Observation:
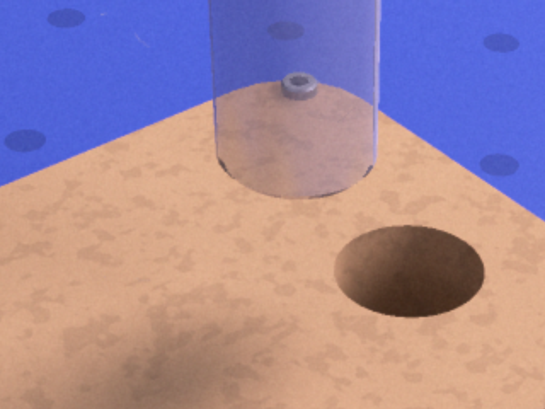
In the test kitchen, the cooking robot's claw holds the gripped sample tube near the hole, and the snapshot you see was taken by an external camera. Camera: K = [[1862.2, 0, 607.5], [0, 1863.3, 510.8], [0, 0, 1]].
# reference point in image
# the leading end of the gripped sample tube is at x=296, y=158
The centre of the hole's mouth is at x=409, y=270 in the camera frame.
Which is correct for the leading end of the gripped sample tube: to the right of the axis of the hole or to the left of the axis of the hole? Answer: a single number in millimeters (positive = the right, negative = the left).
-12.3
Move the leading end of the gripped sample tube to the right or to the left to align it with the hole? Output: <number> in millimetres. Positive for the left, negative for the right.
-12.3
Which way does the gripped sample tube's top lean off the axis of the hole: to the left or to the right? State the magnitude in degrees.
right, 1.2°
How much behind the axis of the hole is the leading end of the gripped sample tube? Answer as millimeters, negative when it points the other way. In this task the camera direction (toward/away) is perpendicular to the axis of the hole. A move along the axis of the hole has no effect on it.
-5.2
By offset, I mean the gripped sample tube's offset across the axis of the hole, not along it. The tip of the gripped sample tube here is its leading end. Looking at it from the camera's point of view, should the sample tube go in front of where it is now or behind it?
behind
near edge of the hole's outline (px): x=411, y=317
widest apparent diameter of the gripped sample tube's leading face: 145 px
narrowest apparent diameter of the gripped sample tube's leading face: 80 px
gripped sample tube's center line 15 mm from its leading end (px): x=295, y=33
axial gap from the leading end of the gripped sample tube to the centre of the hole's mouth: 18.9 mm
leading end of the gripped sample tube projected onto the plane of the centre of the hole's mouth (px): x=302, y=297
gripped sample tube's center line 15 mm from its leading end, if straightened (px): x=291, y=34
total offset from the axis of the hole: 13.4 mm
